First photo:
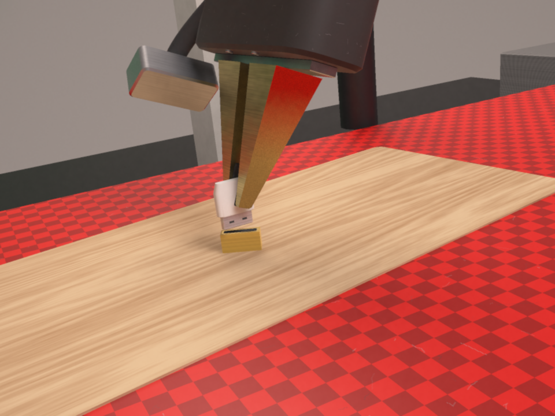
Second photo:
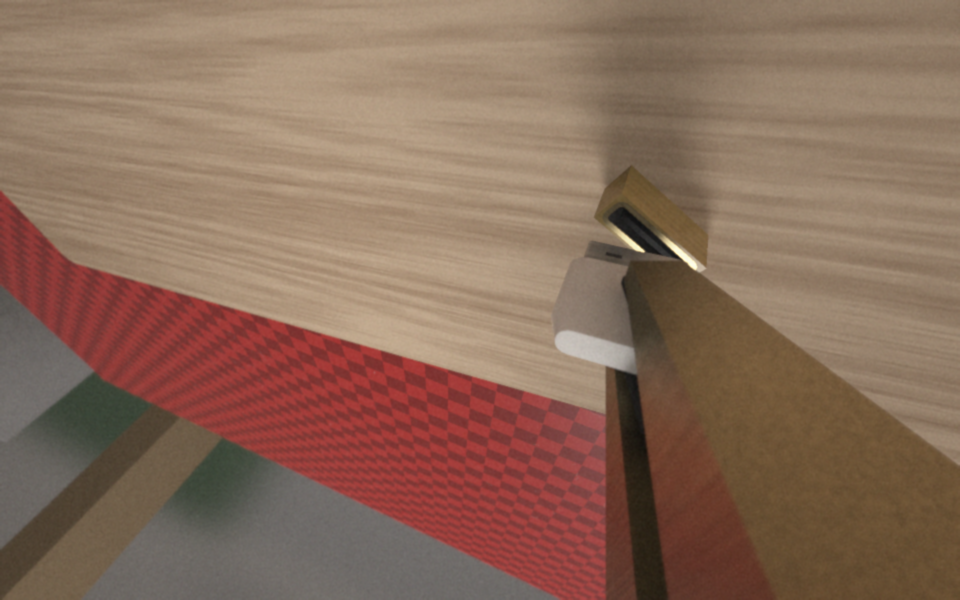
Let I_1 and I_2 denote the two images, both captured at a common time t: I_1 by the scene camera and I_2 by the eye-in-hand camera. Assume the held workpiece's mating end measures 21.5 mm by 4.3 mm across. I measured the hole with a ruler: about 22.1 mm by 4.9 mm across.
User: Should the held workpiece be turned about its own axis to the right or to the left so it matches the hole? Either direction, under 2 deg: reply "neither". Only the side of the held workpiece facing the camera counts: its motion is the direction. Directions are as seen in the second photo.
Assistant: right
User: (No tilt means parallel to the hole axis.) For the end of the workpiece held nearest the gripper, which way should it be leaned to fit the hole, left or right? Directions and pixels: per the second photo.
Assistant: left
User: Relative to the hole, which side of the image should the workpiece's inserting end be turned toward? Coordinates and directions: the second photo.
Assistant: Right
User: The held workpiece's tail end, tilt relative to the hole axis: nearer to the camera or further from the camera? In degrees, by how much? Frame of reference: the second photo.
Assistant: nearer, 4 deg
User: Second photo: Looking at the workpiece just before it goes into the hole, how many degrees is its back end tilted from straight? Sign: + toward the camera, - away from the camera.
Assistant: +4°
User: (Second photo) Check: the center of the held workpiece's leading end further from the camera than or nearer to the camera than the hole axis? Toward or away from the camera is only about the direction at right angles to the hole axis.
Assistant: further
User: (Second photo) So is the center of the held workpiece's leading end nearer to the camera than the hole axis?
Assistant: no
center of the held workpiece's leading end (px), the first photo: (237, 225)
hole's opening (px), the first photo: (240, 230)
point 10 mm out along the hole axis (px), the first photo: (238, 216)
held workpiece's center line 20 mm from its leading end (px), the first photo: (233, 196)
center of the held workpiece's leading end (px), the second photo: (635, 257)
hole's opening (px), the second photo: (649, 242)
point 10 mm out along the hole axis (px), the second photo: (643, 270)
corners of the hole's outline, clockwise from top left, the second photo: (605, 217), (621, 204), (692, 267), (674, 277)
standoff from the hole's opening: 4.7 mm
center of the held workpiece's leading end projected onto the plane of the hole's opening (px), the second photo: (638, 245)
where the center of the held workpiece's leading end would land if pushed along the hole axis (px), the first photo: (238, 232)
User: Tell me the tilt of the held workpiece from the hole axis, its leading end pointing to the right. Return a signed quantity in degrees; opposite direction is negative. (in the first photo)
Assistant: 0
